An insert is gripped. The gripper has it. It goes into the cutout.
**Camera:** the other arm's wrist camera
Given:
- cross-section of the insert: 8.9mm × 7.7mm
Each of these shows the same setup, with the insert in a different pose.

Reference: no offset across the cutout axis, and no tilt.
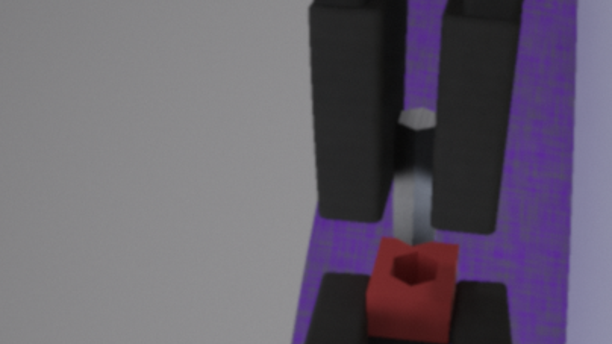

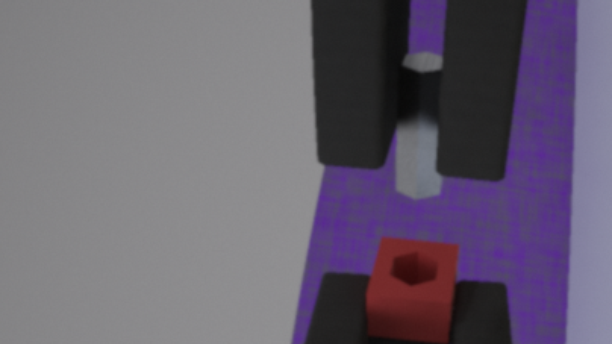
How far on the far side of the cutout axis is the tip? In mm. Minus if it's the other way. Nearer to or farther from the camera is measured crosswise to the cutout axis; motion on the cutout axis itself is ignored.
0

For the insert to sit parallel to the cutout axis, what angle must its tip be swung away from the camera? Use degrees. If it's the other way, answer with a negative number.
0

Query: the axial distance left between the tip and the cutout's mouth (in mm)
19 mm
